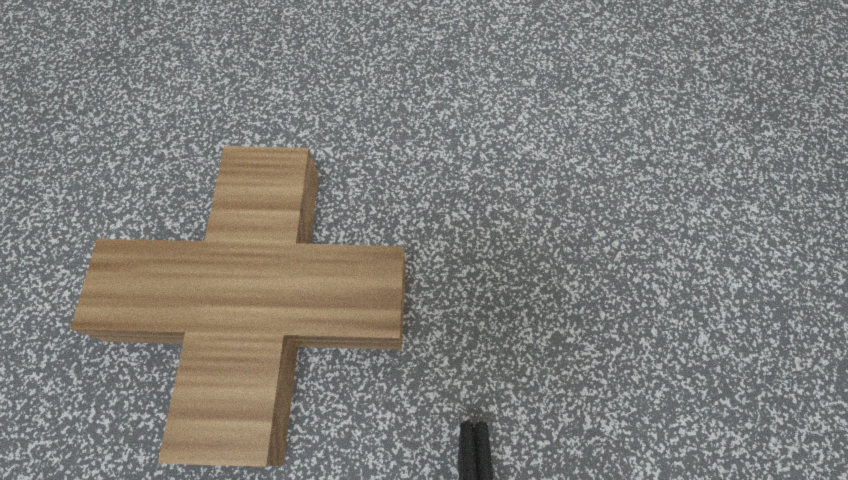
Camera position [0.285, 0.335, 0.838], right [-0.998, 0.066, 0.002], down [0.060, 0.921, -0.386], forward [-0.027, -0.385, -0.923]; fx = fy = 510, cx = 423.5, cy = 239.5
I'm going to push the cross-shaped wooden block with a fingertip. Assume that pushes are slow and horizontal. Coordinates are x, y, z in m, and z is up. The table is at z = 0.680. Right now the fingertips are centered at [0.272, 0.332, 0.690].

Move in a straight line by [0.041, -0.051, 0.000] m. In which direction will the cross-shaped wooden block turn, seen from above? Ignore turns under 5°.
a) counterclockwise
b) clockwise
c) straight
a

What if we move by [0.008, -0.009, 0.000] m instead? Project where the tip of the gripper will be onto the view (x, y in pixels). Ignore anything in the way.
[441, 406]
